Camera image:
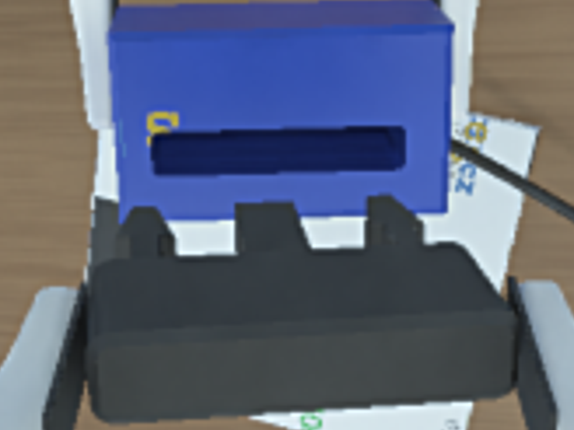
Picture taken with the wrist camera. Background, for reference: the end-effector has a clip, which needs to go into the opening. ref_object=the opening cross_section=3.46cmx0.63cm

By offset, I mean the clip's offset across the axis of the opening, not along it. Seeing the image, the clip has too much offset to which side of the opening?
The left

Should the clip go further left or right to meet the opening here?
right

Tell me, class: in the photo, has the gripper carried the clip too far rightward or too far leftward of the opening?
It has carried it too far leftward.

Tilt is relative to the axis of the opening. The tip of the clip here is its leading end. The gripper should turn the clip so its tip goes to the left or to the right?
So the tip goes to the right.

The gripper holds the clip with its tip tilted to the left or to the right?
The tip is tilted to the left.
